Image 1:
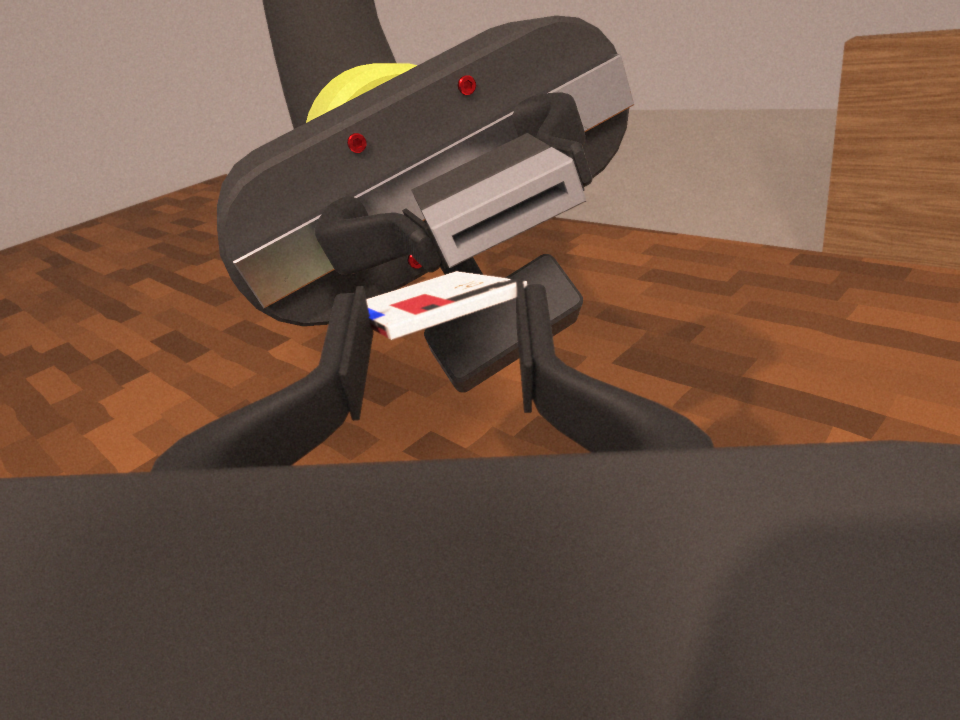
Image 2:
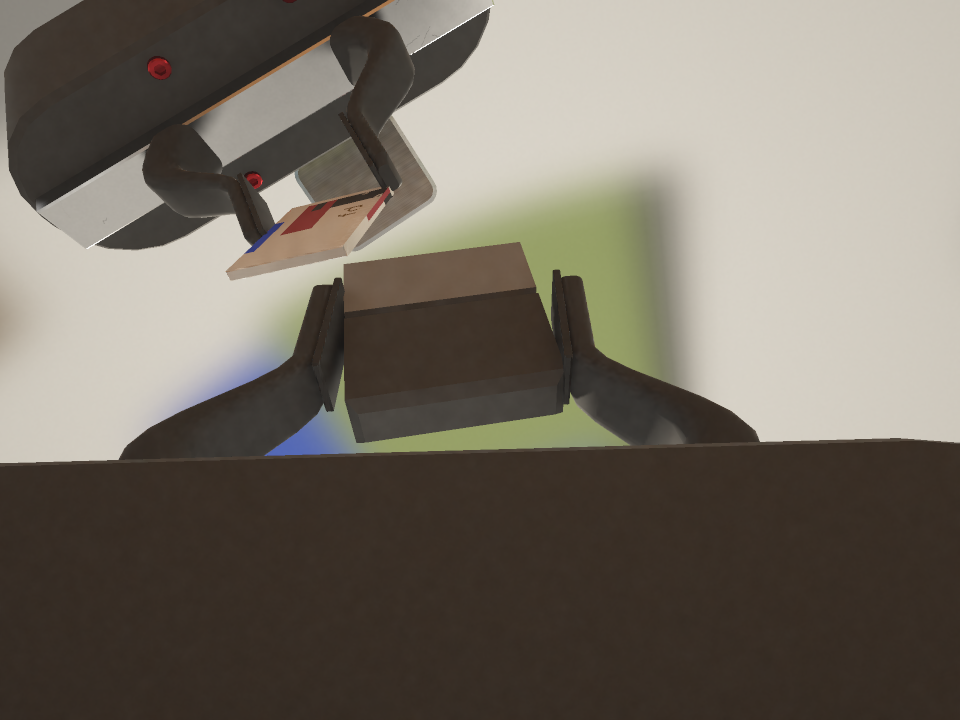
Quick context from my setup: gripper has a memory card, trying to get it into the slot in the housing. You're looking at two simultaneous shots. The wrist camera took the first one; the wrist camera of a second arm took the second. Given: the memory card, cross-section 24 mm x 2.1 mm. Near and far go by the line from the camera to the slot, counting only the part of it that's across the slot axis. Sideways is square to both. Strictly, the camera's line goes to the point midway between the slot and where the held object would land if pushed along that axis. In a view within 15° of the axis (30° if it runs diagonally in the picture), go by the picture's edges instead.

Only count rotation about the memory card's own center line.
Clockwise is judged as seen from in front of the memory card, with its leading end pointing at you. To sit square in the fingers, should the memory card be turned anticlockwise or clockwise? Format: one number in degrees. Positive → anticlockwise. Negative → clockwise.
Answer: 12
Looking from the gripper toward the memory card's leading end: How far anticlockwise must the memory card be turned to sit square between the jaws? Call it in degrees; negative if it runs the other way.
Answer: -12
